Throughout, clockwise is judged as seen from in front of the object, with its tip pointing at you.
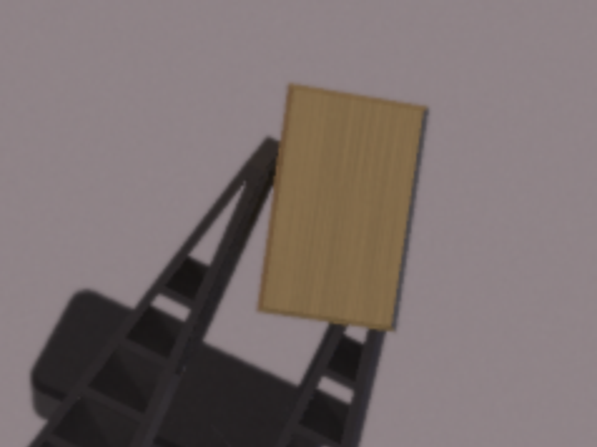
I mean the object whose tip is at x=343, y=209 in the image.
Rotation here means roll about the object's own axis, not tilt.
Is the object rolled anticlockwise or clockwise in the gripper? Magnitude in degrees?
Anticlockwise, 18°
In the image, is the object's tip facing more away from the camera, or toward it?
Toward
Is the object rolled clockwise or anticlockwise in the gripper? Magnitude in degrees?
Anticlockwise, 18°
